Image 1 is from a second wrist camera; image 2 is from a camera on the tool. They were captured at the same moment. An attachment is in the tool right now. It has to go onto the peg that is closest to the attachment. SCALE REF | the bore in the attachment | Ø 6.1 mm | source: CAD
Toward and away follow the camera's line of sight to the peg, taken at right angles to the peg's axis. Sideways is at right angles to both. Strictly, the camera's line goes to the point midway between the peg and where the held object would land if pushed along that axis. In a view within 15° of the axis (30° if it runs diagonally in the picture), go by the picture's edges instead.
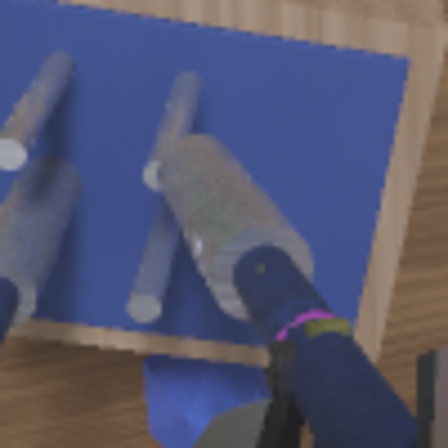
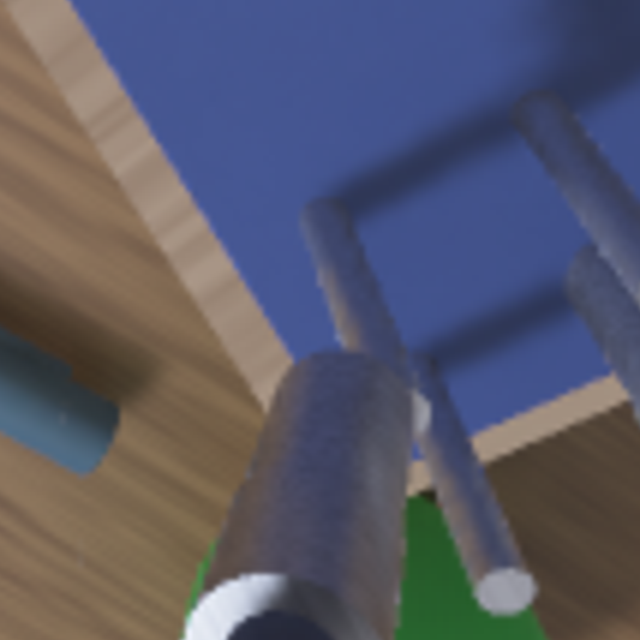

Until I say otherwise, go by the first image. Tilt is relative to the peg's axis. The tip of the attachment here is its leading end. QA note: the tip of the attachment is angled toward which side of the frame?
Left
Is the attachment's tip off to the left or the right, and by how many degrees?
The left, 16°
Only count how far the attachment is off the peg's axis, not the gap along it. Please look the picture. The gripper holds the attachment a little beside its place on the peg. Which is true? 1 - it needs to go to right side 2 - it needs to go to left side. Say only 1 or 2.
2
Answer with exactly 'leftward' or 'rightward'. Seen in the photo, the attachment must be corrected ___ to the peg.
leftward
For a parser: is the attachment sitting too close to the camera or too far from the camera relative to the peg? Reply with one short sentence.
It is too close to the camera.
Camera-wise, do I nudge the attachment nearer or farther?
farther
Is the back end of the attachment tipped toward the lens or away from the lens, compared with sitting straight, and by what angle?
Toward the lens, 12°
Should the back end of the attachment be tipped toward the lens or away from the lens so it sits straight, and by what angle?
Away from the lens, 12°
